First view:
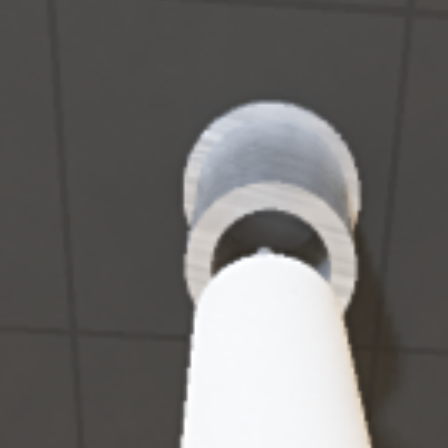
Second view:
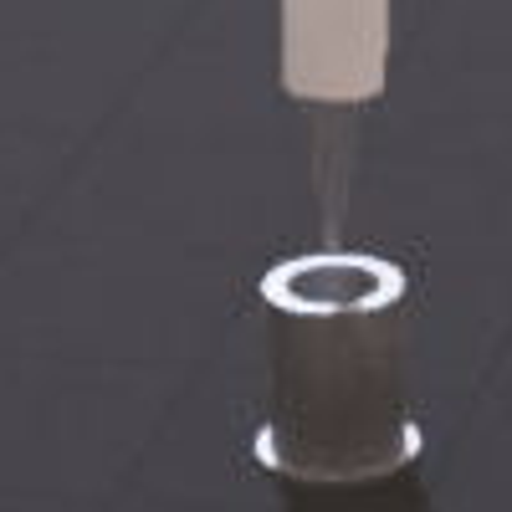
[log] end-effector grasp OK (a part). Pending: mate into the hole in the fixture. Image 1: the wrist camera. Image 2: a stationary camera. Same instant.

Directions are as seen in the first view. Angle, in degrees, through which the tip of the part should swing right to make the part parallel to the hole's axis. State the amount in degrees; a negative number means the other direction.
1
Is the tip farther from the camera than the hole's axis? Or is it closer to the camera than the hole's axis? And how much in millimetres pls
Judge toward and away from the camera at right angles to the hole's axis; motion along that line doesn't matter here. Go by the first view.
Closer, 3.3 mm
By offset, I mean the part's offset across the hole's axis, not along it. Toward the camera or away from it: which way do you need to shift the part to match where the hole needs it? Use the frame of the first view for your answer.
Away
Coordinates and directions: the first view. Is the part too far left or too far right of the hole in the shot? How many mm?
Left, 0.8 mm
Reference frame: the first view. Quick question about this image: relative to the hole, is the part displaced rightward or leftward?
It's displaced leftward.
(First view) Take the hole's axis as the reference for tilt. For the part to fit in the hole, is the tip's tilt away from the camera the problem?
Yes
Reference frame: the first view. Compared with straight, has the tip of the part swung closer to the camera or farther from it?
farther
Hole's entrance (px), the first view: (271, 270)
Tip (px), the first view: (264, 256)
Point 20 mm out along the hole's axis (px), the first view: (270, 334)
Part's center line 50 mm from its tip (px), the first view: (273, 407)
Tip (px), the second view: (332, 252)
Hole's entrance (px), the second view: (333, 284)
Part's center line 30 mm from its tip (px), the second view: (334, 75)
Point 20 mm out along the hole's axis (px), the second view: (329, 170)
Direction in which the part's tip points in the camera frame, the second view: [-0.02, 0.95, 0.30]
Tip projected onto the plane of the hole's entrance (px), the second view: (332, 275)
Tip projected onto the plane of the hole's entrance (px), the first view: (265, 245)
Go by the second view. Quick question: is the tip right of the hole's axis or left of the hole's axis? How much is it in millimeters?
0.0 mm
